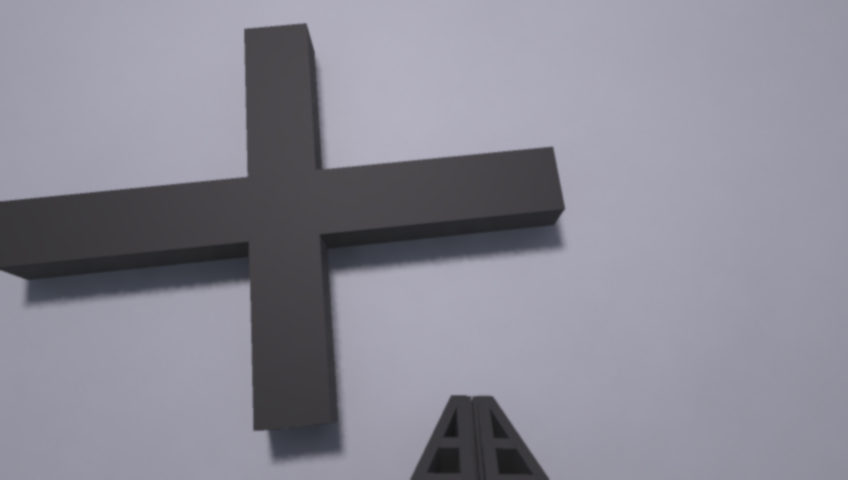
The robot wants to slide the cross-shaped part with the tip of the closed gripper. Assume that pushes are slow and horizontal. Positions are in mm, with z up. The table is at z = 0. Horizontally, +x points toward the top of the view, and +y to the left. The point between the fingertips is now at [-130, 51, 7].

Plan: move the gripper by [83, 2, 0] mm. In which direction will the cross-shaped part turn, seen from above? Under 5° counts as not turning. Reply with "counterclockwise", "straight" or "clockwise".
counterclockwise
